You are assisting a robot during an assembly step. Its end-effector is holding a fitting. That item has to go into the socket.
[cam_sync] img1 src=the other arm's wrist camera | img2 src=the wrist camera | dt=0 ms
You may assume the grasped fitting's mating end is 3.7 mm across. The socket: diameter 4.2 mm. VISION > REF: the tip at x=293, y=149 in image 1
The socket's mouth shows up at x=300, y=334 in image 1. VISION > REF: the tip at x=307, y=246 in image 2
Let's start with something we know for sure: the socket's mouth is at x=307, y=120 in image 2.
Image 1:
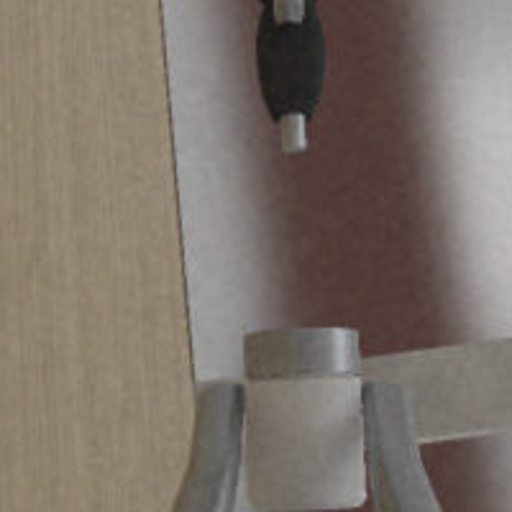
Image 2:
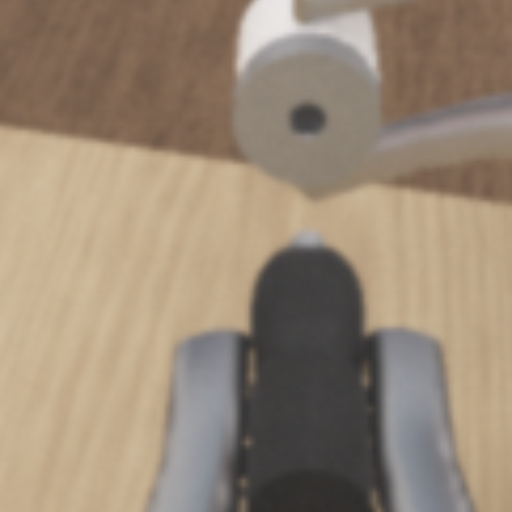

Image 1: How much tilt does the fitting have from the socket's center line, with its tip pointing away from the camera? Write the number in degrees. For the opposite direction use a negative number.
0
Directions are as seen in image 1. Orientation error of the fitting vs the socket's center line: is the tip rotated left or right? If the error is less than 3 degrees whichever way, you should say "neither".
neither
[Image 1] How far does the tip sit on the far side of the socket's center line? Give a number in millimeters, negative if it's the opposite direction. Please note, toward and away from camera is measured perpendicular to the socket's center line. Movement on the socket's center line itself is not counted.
0.1
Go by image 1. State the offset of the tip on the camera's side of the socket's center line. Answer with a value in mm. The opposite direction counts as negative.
-0.1
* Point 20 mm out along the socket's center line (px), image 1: x=296, y=200
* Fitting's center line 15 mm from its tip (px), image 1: x=290, y=56
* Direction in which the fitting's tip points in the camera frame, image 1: [0.03, 0.97, -0.24]
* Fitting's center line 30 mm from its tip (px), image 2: x=308, y=431
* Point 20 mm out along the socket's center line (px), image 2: x=308, y=205
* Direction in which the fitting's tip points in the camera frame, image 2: [-0.02, -0.39, 0.92]
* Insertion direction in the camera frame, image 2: [-0.02, -0.39, 0.92]
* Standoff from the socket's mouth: 27.9 mm
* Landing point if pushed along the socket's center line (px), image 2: x=306, y=122
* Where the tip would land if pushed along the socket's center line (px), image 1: x=299, y=334
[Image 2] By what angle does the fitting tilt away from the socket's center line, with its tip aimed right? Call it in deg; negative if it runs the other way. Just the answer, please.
0
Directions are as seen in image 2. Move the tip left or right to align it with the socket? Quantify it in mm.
Right, 0.1 mm
